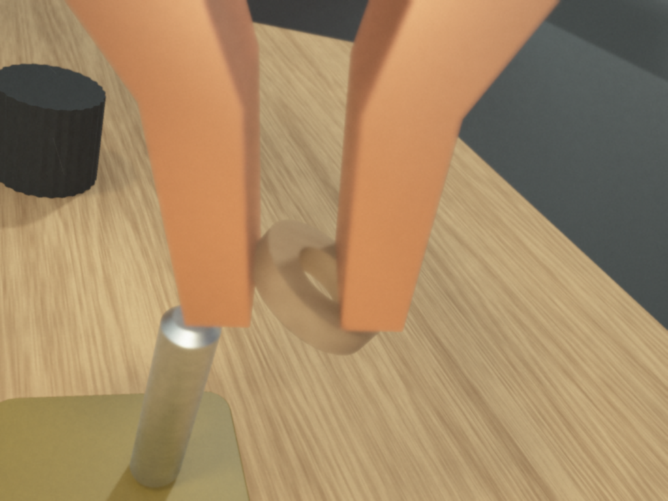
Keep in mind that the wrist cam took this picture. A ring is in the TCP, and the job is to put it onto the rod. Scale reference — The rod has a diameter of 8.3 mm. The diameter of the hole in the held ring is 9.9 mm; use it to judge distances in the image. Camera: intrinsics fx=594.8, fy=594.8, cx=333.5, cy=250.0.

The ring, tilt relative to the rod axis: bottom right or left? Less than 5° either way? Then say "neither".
Left

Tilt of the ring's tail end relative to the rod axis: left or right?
Right

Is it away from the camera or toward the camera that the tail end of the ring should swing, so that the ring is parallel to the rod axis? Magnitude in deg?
Toward, 4°

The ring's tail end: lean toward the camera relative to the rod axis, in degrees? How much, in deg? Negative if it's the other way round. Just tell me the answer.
-4

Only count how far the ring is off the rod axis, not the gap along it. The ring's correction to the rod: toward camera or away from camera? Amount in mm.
Toward camera, 2 mm.

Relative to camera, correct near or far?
Near

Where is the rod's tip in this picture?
(193, 318)

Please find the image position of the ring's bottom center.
(308, 295)

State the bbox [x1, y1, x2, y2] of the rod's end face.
[172, 304, 213, 332]

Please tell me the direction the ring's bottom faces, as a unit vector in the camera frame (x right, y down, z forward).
[-0.64, 0.65, 0.41]

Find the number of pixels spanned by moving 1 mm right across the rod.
7.5

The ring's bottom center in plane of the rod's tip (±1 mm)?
No

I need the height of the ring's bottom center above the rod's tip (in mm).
8 mm

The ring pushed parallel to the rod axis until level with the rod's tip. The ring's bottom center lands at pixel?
(292, 337)
